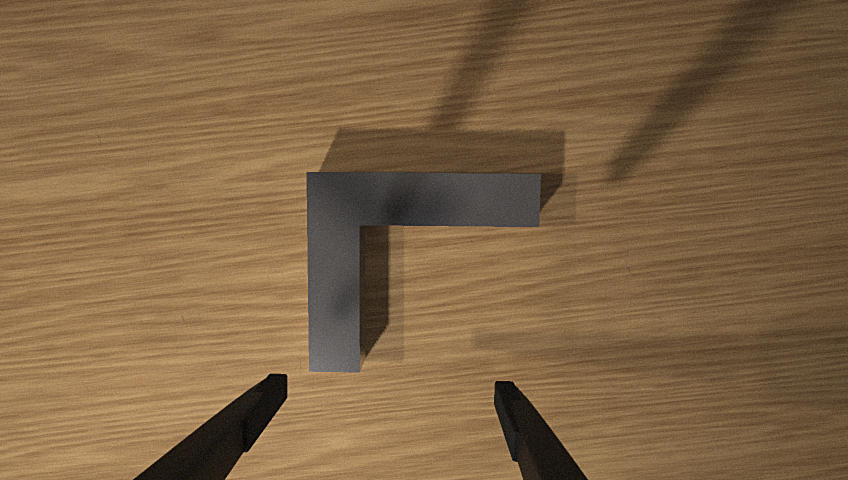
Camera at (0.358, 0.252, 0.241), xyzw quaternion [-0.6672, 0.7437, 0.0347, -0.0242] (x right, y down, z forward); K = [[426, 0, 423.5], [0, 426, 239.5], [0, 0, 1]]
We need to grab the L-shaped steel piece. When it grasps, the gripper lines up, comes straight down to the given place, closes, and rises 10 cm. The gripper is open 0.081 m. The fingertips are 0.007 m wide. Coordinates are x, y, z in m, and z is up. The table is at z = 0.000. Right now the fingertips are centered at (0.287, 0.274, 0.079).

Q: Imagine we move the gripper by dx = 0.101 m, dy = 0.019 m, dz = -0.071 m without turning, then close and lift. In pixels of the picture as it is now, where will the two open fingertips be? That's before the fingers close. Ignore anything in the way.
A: (271, 154) and (421, 158)

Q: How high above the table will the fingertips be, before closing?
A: 0.008 m

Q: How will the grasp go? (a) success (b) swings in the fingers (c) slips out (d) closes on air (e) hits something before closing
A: d

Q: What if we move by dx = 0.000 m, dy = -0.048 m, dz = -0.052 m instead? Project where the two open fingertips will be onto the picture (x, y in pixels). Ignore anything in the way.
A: (413, 332) and (571, 337)

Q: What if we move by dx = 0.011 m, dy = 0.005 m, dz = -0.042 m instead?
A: (302, 329) and (468, 334)

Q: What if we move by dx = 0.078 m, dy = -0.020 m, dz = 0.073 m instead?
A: (216, 165) and (607, 177)
